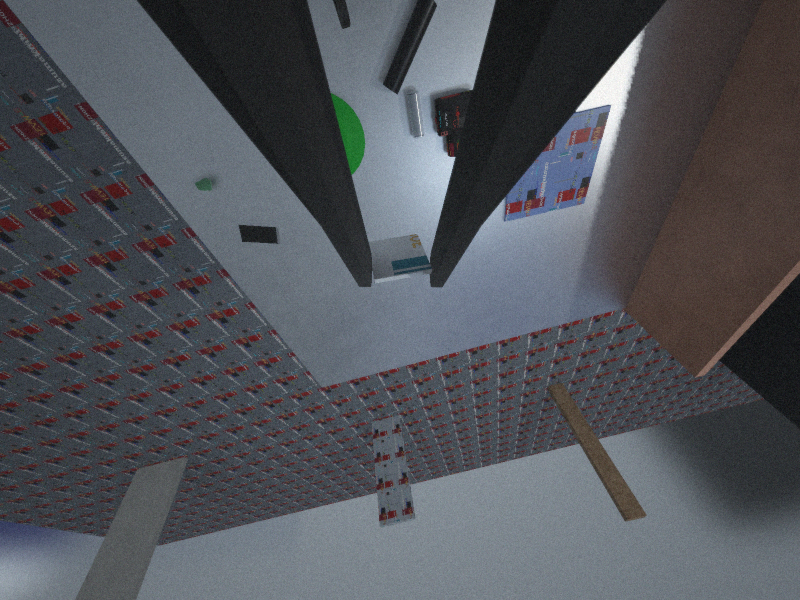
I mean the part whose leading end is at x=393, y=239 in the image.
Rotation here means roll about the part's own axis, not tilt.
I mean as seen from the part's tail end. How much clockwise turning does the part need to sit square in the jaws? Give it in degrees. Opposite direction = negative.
6
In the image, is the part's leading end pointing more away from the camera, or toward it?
away
